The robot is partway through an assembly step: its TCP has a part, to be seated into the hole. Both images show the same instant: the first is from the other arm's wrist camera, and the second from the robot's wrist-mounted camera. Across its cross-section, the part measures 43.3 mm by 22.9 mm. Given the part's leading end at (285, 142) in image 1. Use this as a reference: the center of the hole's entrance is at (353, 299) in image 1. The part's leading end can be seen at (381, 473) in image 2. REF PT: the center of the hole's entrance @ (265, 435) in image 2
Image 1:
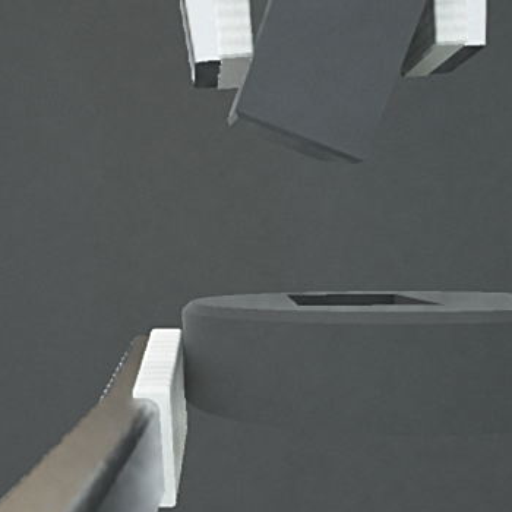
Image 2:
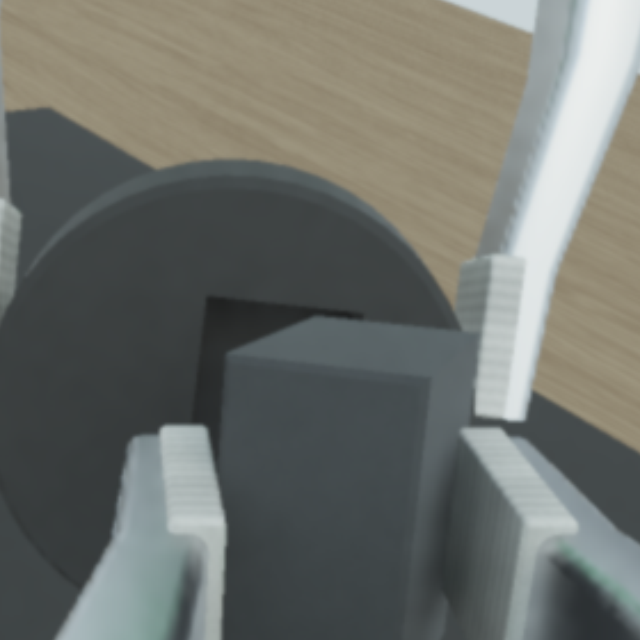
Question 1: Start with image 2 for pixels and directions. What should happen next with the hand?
Tilt the part's back end 17 degrees right and 14 degrees to the far side, pivoting on its leading end. Roll it 5 degrees clockwise, as seen from its back end. Move the part 16.3 mm left and 2.6 mm to the far side. Then push it straight in.
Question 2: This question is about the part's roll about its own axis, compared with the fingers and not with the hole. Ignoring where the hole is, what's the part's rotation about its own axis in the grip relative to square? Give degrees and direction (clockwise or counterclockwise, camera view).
2° clockwise
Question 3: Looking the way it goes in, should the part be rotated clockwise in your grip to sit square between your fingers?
No
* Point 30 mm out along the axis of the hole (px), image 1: (354, 150)
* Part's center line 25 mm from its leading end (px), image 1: (333, 10)
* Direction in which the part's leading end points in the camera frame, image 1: [-0.35, 0.91, 0.21]
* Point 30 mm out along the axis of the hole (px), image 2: (274, 511)
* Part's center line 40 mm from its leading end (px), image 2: (308, 554)
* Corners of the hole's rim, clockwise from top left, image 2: (206, 295), (364, 313), (320, 563), (176, 548)
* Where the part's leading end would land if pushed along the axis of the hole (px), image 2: (357, 401)
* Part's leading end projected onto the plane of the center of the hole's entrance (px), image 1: (286, 301)
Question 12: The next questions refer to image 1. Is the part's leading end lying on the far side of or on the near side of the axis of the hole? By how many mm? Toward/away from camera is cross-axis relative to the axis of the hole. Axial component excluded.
Near side, 9.3 mm
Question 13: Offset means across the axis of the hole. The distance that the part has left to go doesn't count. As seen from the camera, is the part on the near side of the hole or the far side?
near
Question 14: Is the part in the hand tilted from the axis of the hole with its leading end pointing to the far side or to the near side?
Far side
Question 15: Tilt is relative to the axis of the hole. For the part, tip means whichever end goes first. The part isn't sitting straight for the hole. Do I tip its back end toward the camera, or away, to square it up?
Away
